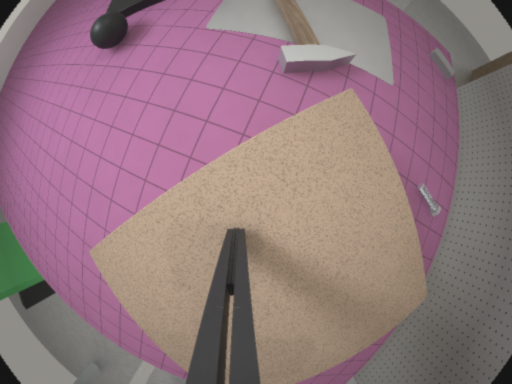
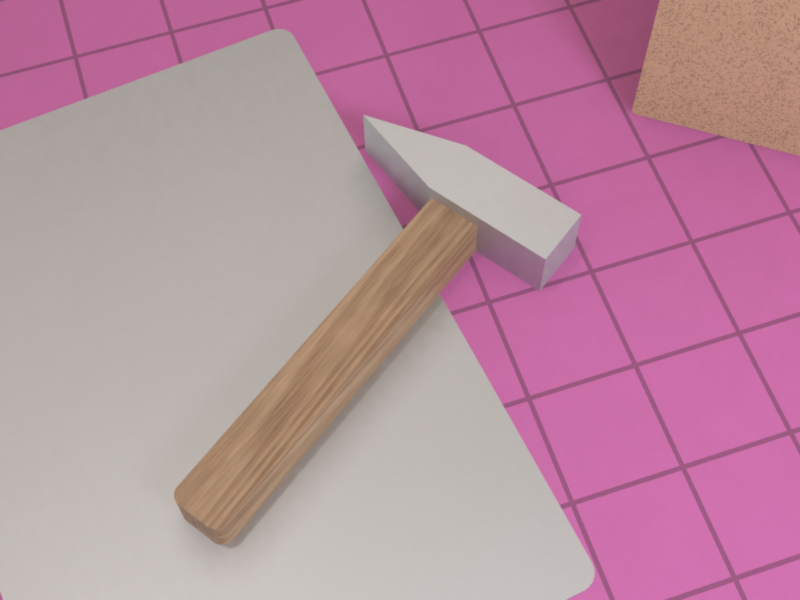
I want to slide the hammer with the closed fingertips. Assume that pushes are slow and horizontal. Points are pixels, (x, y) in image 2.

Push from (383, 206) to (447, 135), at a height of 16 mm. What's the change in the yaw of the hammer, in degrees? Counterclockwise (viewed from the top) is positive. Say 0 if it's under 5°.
-36
